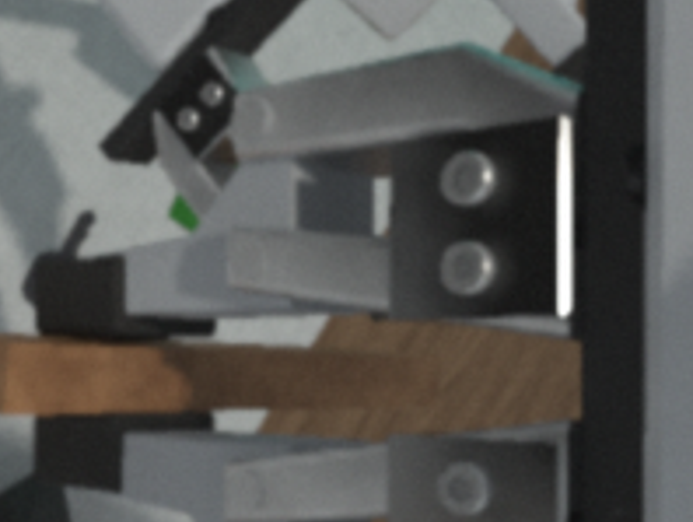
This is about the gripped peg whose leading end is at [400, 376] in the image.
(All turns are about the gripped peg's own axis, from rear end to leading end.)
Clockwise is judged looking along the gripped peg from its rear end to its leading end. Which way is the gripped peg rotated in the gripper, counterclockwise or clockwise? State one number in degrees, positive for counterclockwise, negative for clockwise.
-7
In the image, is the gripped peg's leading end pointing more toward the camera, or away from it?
Away
